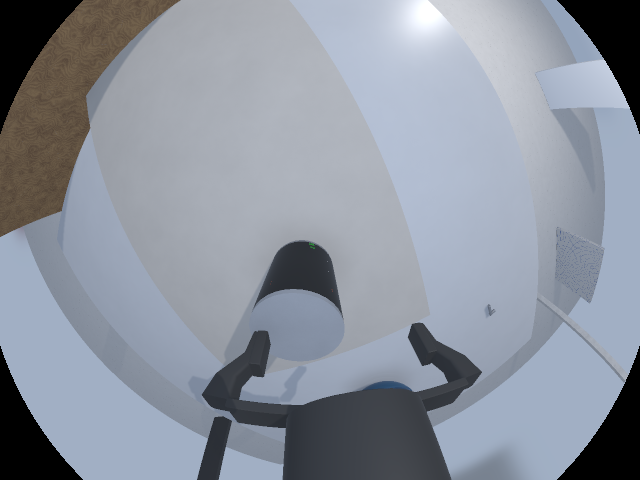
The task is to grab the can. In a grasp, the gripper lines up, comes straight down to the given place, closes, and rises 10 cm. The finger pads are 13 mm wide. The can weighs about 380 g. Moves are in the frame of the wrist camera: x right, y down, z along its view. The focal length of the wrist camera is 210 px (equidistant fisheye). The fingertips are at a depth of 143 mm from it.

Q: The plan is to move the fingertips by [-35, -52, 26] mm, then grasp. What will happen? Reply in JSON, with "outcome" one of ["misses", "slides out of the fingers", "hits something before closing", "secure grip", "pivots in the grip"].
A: {"outcome": "slides out of the fingers"}

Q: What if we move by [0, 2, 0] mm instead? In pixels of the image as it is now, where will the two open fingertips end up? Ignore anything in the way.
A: [269, 341] and [409, 333]

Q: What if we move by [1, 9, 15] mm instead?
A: [275, 339] and [402, 332]

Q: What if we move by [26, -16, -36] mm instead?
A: [298, 343] and [464, 323]

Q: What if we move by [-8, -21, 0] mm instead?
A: [257, 312] and [402, 307]
